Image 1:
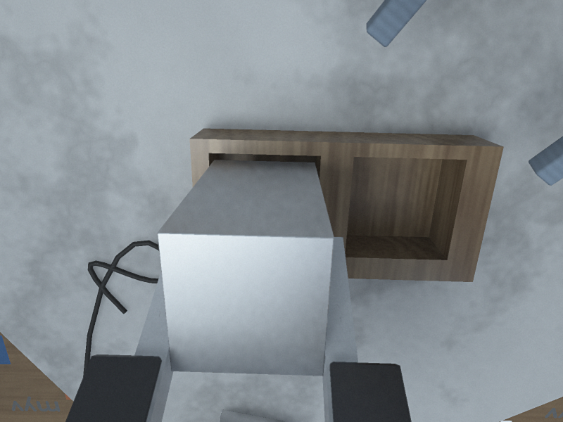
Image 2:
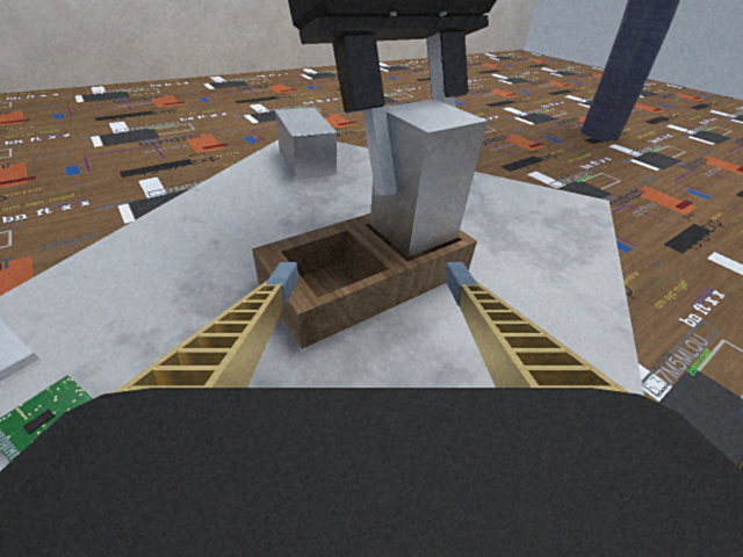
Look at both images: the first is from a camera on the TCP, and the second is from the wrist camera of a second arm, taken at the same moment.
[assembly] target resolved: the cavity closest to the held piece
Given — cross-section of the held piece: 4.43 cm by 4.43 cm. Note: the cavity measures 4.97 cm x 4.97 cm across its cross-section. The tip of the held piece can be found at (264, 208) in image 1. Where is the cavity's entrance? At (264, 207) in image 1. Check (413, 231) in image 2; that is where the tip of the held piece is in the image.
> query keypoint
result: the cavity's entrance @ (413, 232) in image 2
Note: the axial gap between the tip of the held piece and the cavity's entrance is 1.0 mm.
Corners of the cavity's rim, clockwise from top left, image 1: (208, 153), (320, 155), (314, 256), (213, 253)
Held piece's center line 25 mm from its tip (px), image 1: (260, 229)
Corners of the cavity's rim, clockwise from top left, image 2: (364, 224), (417, 208), (463, 240), (407, 262)
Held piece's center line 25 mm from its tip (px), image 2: (418, 199)
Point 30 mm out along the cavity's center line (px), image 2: (419, 194)
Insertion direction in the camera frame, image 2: [-0.06, 0.76, 0.65]
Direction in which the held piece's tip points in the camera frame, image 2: [-0.06, 0.76, 0.65]
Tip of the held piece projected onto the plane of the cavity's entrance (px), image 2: (413, 232)
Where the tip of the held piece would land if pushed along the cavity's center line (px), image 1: (264, 207)
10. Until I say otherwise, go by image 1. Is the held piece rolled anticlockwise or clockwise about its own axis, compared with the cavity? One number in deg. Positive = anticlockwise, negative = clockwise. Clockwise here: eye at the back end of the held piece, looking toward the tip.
0
